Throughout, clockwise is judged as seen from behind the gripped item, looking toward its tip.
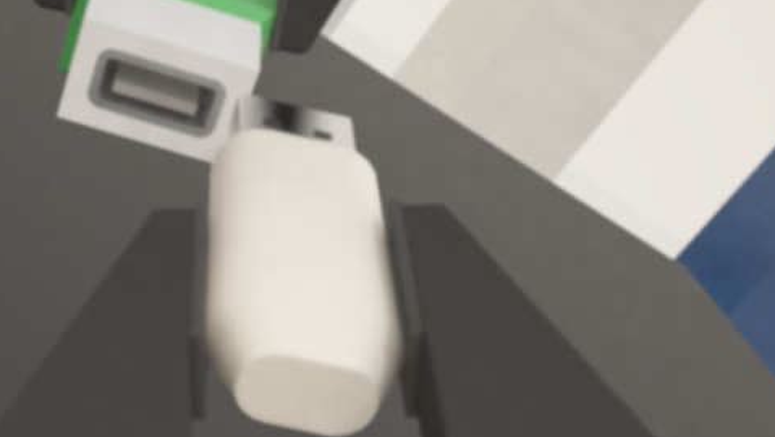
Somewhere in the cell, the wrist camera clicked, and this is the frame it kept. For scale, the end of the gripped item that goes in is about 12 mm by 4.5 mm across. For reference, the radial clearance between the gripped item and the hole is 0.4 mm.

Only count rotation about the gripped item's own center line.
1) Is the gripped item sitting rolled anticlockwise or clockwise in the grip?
clockwise
